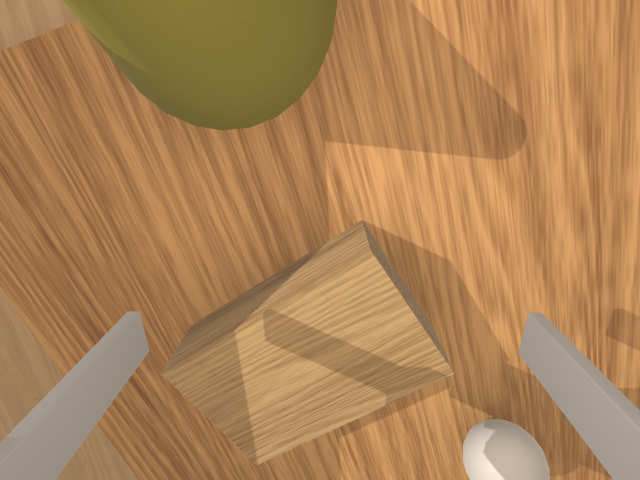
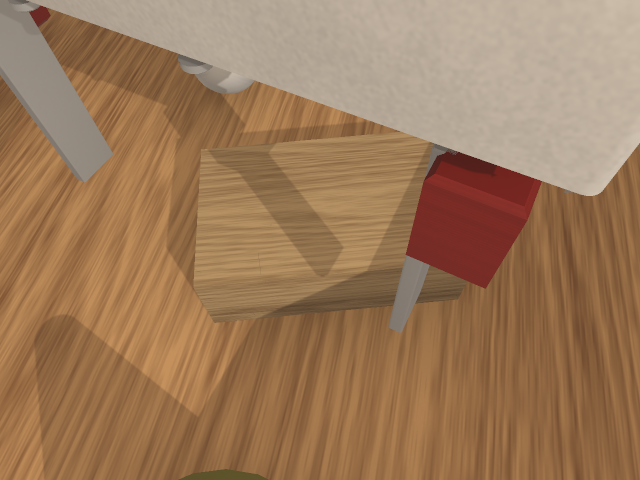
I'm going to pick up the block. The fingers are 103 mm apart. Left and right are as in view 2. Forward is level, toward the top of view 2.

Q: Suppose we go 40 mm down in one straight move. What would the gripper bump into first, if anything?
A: Nothing
